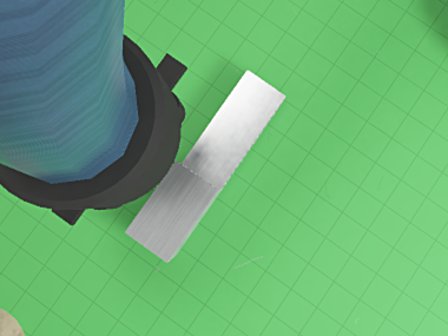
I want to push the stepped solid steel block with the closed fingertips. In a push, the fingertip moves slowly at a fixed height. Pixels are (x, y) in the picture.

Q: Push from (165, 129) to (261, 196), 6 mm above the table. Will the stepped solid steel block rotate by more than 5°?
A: Yes
